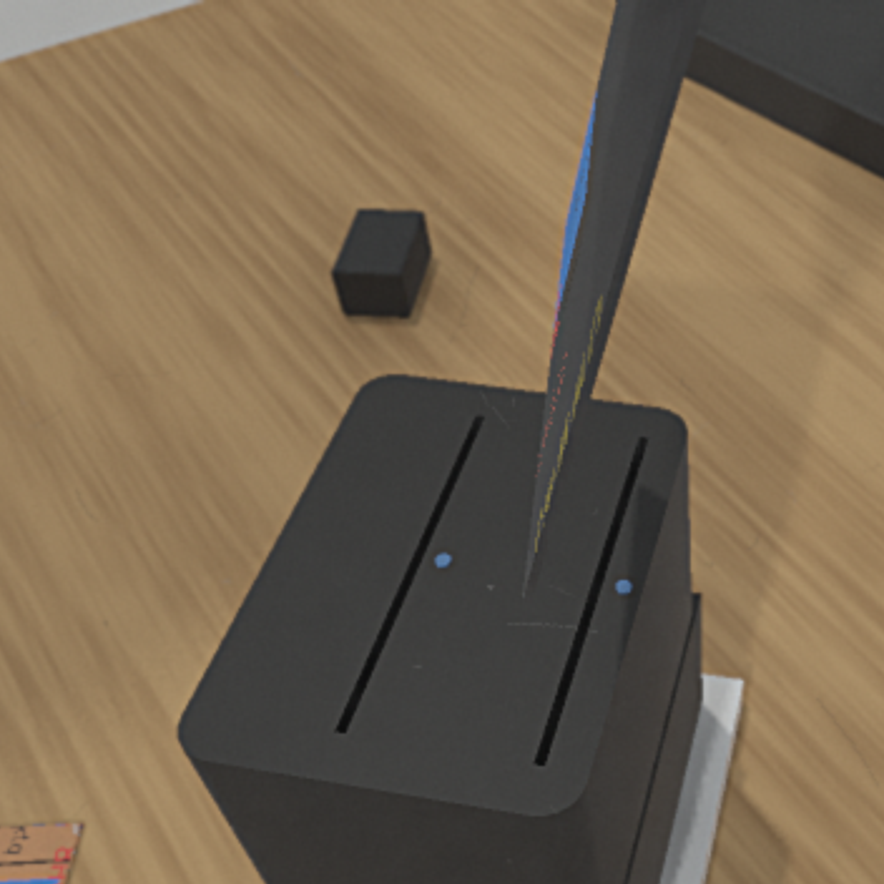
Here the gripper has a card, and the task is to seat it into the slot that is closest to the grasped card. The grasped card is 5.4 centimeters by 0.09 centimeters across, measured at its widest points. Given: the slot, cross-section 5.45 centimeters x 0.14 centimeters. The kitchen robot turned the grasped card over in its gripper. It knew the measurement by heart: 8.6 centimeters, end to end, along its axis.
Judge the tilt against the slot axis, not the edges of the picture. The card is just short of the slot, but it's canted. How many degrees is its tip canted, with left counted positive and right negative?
+14°

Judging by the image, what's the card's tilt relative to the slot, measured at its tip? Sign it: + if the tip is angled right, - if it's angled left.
-14°

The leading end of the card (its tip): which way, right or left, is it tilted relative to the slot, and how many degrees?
Left, 14°

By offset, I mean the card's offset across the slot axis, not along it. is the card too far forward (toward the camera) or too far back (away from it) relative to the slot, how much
too far back, 1.1 mm

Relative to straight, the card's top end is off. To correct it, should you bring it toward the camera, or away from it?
away

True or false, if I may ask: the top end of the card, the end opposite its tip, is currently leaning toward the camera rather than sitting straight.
True

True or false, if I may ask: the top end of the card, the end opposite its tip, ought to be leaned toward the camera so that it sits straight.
False

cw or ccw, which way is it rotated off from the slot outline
ccw

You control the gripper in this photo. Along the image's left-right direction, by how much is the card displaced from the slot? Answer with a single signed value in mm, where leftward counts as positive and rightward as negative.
+2.7 mm
